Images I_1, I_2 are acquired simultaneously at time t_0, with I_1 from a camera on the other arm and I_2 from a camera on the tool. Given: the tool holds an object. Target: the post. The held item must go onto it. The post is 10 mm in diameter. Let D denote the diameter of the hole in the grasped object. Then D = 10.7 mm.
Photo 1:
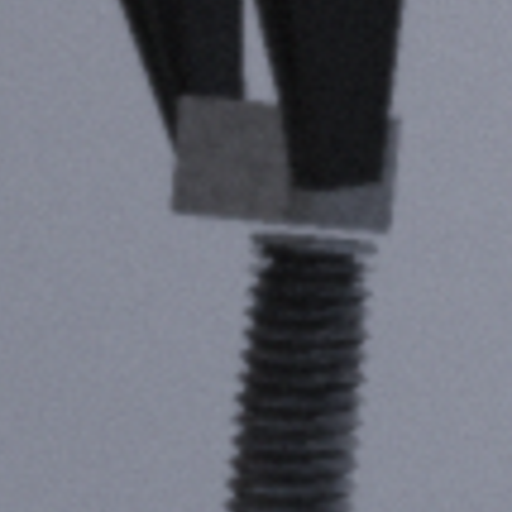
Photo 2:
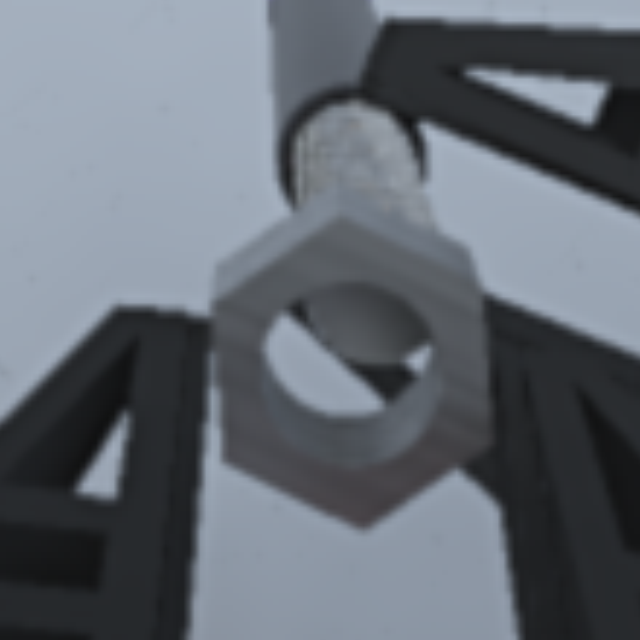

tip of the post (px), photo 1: [314, 237]
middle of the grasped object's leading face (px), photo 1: [276, 223]
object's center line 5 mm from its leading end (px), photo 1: [282, 156]
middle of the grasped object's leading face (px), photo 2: [347, 329]
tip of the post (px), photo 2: [378, 289]
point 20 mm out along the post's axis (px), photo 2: [401, 400]
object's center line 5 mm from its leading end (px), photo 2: [349, 354]
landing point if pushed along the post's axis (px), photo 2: [346, 325]
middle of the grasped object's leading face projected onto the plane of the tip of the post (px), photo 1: [275, 233]
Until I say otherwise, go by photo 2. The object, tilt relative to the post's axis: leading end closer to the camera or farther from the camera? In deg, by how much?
1° farther
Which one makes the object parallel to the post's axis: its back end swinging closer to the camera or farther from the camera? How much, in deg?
1° farther
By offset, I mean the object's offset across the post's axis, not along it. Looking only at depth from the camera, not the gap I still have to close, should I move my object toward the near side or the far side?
Toward the near side.
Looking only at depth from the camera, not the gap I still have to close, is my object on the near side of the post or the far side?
It's on the far side.
